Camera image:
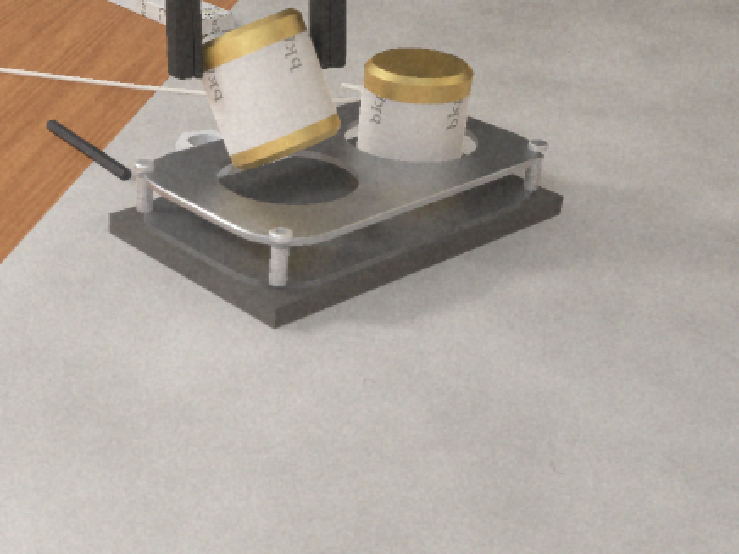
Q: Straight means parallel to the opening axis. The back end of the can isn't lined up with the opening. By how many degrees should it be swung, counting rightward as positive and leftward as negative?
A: +24°
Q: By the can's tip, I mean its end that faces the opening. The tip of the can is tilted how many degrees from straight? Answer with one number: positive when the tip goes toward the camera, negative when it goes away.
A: +17°
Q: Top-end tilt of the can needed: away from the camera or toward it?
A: The top end needs tilting 17° toward the camera.
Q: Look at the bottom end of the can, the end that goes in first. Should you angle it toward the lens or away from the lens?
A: away
